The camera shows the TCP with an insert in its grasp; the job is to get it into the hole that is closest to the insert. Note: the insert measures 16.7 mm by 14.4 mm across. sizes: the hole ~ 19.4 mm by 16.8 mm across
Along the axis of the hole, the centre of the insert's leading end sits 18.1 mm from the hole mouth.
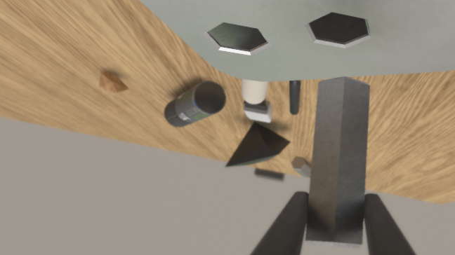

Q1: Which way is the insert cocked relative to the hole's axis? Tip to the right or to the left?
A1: Right
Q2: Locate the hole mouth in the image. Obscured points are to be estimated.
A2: (339, 31)
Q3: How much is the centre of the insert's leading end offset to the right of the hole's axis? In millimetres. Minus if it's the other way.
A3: +1.9
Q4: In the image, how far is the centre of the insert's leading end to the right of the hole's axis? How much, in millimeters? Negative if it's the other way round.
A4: +1.9
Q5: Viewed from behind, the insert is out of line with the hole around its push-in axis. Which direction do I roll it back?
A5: Counterclockwise
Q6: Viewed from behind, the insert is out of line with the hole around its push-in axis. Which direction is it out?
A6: Clockwise
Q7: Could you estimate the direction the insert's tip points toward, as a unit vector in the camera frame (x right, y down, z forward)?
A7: [0.07, -0.96, 0.27]
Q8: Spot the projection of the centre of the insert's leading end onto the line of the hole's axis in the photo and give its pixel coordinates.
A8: (337, 86)
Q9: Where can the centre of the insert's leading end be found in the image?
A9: (344, 86)
